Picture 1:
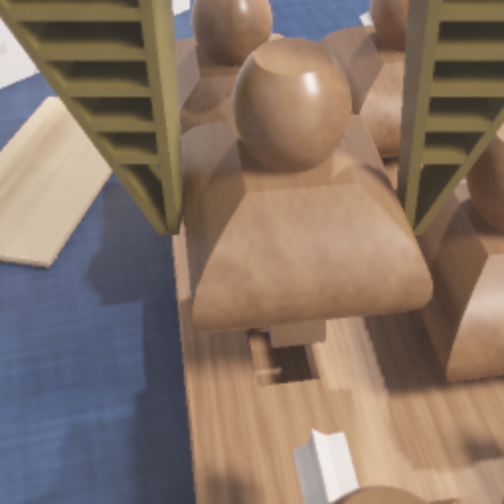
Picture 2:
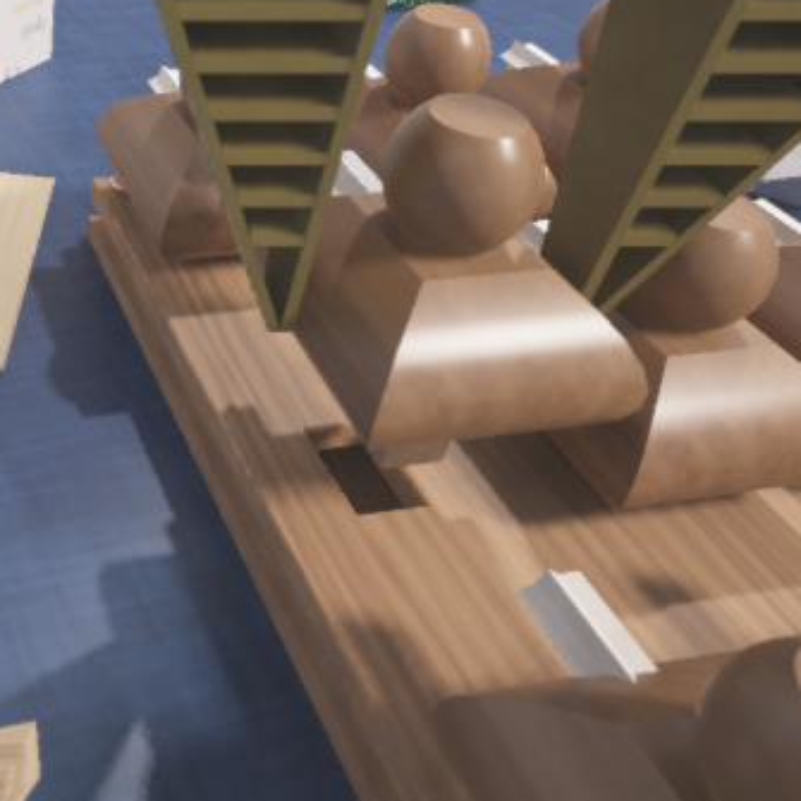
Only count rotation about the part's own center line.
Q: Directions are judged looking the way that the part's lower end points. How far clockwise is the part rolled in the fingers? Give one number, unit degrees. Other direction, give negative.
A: -9
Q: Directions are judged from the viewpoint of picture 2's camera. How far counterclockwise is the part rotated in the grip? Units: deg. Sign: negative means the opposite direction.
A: 9
